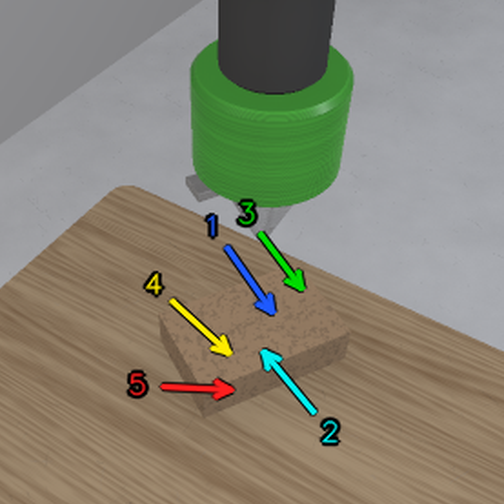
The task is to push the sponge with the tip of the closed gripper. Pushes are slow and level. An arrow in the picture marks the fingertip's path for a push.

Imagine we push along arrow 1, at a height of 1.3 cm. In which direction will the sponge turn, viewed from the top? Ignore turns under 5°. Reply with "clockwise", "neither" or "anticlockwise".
clockwise
